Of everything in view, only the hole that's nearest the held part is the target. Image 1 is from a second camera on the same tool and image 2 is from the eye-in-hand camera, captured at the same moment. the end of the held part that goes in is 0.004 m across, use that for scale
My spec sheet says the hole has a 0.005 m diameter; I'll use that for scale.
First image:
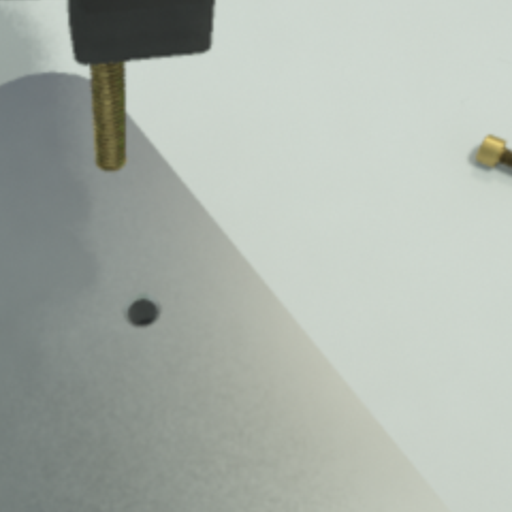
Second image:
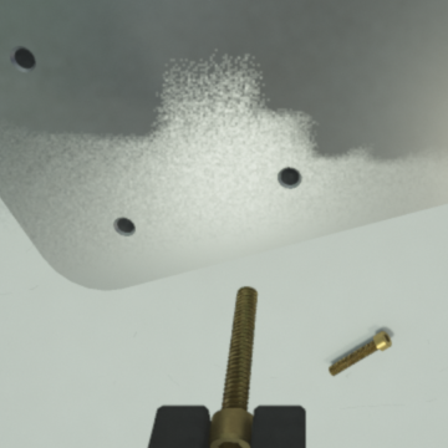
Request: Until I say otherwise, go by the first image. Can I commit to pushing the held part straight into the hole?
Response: No. Swing the held part's tail end 9 deg left and 4 deg closer to the camera, pivoting on its tip. Move the held part 1.0 mm left and 3.4 mm farther from the camera. Then guide it straight in.
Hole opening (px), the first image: [141, 310]
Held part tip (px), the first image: [110, 161]
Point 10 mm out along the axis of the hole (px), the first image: [133, 279]
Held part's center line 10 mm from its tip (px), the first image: [108, 99]
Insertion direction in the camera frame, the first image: [0.16, 0.61, 0.78]
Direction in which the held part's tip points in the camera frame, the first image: [0.03, 0.69, 0.72]
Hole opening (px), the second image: [289, 178]
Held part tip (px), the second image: [247, 292]
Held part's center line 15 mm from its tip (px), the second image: [239, 367]
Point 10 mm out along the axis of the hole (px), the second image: [285, 196]
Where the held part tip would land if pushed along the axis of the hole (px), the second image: [276, 181]
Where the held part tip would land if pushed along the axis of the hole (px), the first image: [152, 326]
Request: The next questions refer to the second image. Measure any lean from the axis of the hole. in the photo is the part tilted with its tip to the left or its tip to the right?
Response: left
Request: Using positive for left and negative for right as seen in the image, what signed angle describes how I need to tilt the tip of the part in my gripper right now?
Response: -6°
